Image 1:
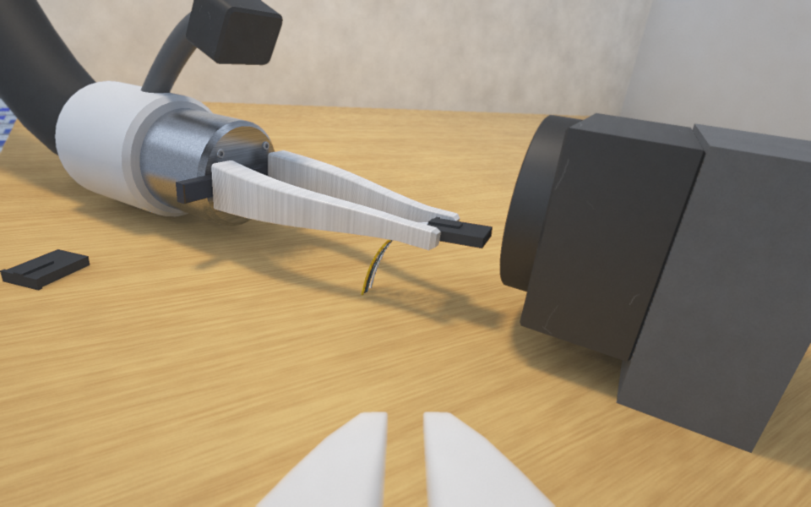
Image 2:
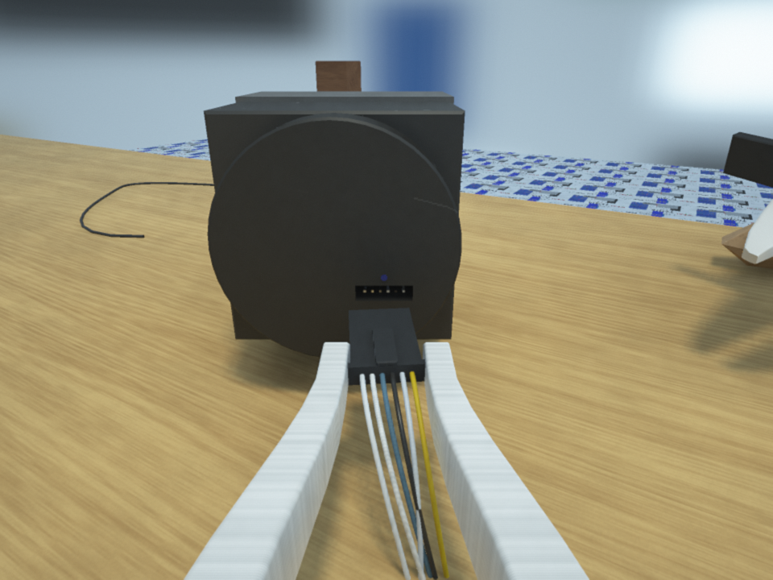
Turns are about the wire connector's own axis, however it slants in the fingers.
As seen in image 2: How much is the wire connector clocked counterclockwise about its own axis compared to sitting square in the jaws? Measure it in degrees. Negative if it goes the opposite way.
0
